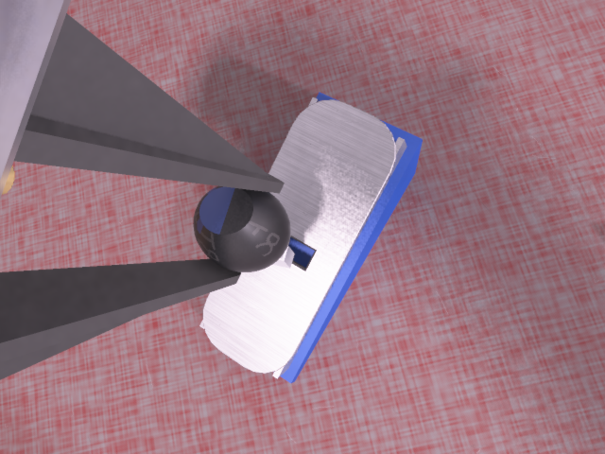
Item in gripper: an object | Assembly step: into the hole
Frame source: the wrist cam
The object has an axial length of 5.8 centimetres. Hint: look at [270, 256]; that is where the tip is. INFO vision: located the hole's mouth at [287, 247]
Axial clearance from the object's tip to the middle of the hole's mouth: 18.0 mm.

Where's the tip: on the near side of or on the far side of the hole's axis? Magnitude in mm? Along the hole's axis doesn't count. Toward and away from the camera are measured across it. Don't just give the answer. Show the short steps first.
Tip at [270, 256], hole at [287, 247]
Gap along the axis ≈ 18.0 mm
Pushed straight in, it lands at [283, 254]
Its miss has a component of 5.6 px to the far side
Scale that way ≈ 1.9 px/mm
Offset = 5.6 / 1.9 = 2.9 mm
Answer: 2.9 mm to the far side
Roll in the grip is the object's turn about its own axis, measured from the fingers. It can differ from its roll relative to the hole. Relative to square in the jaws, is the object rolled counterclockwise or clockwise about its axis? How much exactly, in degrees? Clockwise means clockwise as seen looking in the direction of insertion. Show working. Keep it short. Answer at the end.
Across its tip, its midline runs from [268, 263] to [272, 249]
Square in the fingers, that would run from [265, 262] to [274, 250]
So it's rolled about 19° counterclockwise
Answer: 19° counterclockwise
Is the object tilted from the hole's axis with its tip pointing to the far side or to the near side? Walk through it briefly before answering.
Tip at [270, 256]
50 mm back along its center line: [234, 218]
If it were straight, that would be at [219, 264]
The difference has a component of 16.8 px to the near side
At about 2.55 px/mm, that's 16.8 / 2.55 = 6.6 mm
Its back end leans asin(6.6 / 50) = 8° that way, so its tip points to the far side
Answer: Far side
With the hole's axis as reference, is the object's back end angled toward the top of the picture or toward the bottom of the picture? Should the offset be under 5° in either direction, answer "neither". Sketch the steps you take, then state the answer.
Tip at [270, 256]
50 mm back along its center line: [234, 218]
If it were straight, that would be at [219, 264]
The difference has a component of 43.5 px toward the top of the picture
At about 2.81 px/mm, that's 43.5 / 2.81 = 15.5 mm
Its back end leans asin(15.5 / 50) = 18° that way, so its tip points toward the bottom of the picture
Answer: Up
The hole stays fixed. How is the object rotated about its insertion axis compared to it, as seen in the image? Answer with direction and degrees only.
counterclockwise 18 degrees
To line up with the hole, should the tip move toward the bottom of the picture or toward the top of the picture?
Up
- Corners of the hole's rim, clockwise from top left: [271, 226], [314, 250], [304, 269], [262, 244]
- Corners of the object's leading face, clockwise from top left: [250, 245], [293, 254], [289, 268], [246, 258]
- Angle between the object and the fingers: 22°
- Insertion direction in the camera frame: [0.30, 0.01, 0.95]
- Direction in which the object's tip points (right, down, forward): [0.19, 0.33, 0.92]
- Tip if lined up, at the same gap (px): [275, 248]
